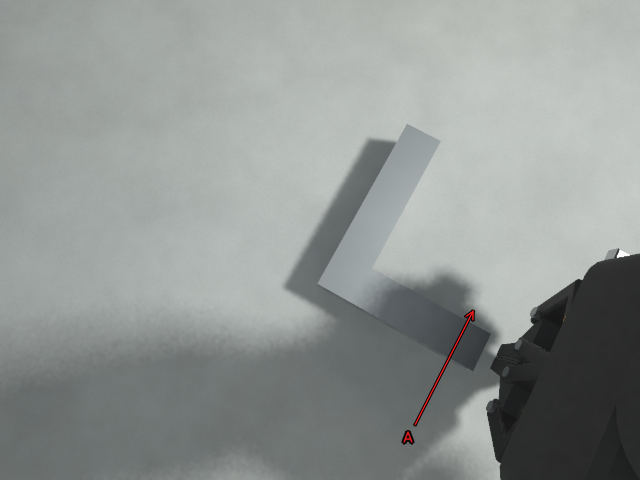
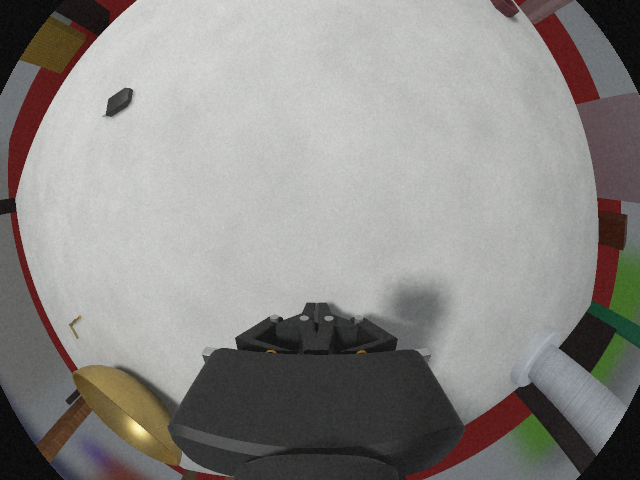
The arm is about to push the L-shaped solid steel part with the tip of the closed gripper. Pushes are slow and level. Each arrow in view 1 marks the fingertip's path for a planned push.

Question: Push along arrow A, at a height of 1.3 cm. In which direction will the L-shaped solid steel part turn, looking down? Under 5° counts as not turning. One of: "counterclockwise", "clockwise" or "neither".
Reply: counterclockwise
